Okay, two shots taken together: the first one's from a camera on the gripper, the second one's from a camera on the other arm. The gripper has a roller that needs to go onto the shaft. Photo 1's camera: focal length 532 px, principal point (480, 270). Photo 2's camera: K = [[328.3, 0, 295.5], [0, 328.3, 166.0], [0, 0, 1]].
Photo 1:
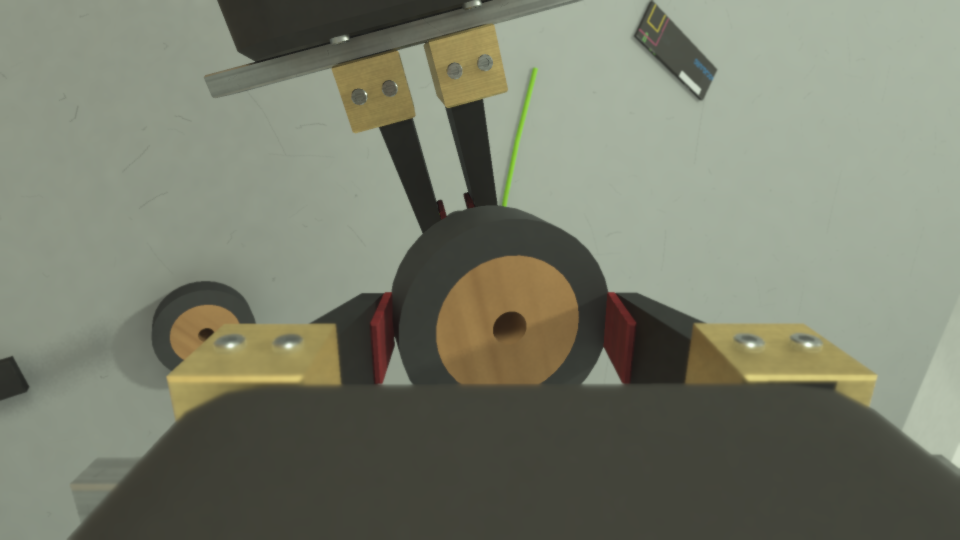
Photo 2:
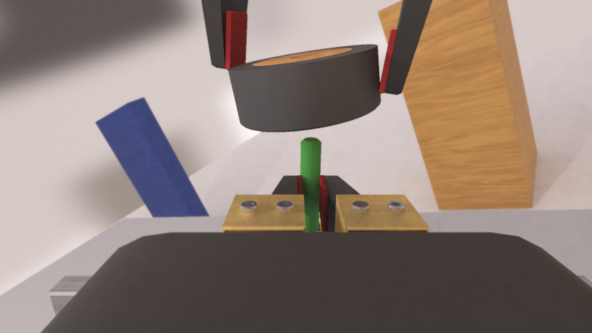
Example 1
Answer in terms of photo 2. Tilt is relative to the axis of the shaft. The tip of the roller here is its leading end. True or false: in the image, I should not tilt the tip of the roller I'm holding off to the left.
False
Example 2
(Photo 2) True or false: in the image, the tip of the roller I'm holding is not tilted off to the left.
True
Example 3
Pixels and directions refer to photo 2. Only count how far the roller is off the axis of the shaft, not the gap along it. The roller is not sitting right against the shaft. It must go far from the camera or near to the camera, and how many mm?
Near to the camera, by 1 mm.
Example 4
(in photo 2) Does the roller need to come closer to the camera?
Yes.
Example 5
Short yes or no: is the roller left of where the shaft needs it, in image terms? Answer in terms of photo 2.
Yes
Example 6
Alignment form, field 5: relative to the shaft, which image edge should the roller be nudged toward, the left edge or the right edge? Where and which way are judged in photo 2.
Right edge
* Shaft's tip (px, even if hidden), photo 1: (478, 285)
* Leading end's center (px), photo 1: (487, 301)
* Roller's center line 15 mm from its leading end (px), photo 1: (503, 320)
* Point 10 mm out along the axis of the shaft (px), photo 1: (482, 297)
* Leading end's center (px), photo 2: (309, 110)
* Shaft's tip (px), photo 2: (311, 139)
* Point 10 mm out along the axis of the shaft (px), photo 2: (311, 114)
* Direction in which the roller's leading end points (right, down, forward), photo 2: [0.15, 0.91, 0.38]
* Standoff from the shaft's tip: 11 mm
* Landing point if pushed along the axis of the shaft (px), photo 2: (308, 138)
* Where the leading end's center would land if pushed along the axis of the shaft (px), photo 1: (482, 287)
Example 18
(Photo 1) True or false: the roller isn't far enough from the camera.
False
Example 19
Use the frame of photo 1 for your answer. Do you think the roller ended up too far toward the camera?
No
